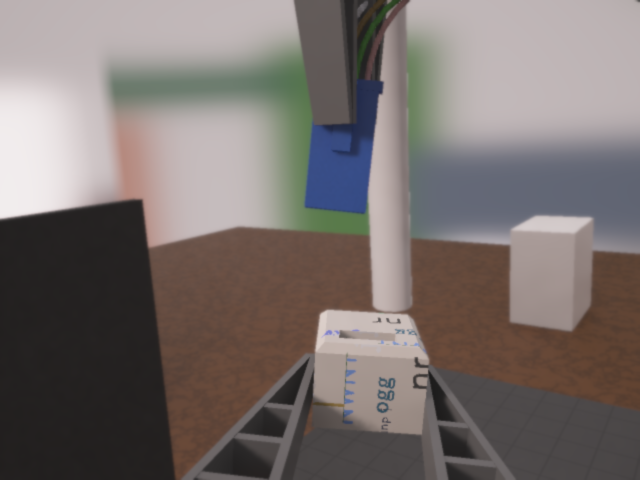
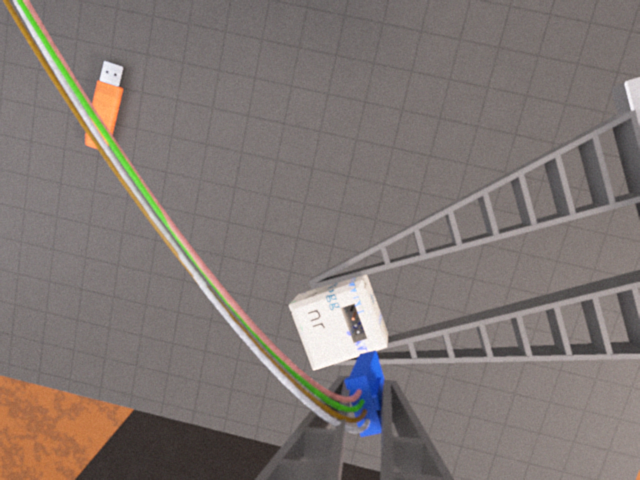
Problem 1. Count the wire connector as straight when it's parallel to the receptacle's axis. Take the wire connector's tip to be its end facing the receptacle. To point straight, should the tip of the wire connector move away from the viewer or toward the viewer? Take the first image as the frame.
away
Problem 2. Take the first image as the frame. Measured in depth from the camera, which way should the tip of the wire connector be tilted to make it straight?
Away from the camera
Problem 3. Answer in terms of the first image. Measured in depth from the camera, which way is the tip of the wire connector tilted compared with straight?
Toward the camera
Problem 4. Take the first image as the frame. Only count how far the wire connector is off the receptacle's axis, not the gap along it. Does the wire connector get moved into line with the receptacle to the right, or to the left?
right
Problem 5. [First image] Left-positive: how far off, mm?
8.9 mm
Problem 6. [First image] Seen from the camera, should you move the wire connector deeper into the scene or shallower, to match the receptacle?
Deeper
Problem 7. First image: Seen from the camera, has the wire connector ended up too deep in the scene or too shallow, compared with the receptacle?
Too shallow
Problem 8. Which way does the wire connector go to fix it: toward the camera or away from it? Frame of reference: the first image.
Away from the camera, 5.7 mm.
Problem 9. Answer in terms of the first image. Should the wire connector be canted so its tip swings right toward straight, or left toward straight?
Right
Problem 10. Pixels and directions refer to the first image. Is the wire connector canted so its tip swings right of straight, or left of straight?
Left
